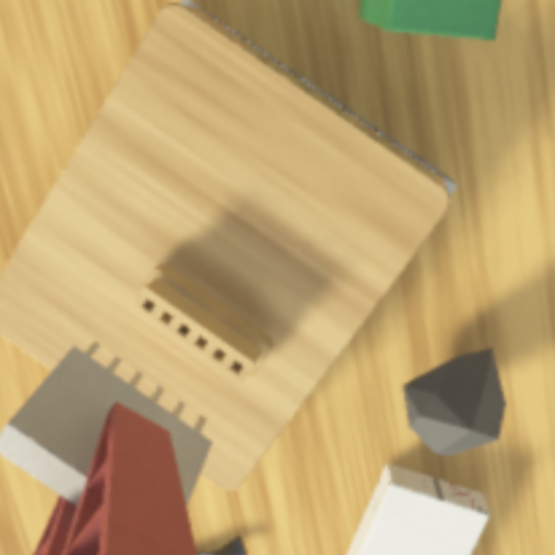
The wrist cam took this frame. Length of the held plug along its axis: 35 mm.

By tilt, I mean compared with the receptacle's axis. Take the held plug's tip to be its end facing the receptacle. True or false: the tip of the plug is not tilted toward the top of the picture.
False
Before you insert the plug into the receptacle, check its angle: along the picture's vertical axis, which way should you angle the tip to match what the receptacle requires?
Down
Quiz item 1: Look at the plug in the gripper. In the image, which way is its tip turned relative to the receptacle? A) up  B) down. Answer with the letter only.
A
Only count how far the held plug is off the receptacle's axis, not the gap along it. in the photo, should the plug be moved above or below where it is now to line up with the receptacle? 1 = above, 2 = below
2
